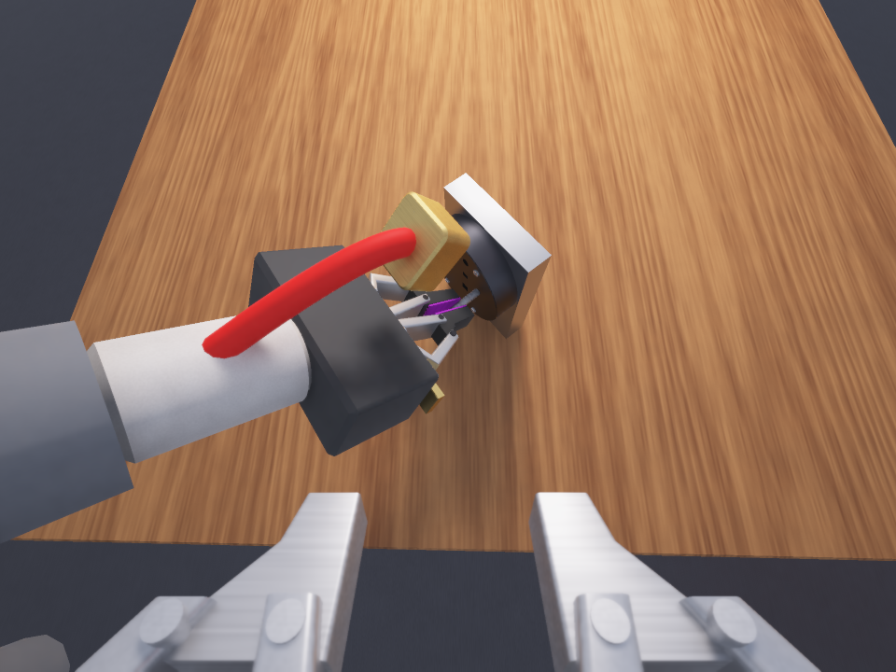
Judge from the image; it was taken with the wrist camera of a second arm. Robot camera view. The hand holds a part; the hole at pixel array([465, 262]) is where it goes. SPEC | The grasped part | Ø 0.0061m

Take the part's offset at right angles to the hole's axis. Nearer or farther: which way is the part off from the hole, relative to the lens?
Farther
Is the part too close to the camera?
No.
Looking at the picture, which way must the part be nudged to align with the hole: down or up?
Up
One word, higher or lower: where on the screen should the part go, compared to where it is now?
higher
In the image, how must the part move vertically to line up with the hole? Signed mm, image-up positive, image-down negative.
+24.0 mm
